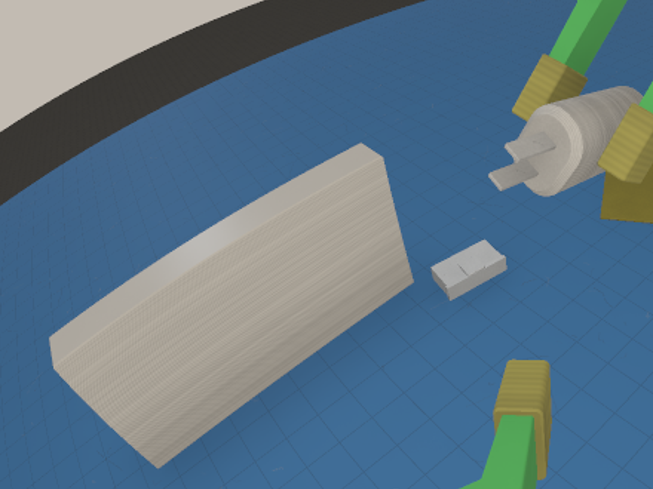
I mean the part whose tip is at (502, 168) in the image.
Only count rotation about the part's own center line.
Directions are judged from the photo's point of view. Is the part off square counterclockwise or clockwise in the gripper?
clockwise
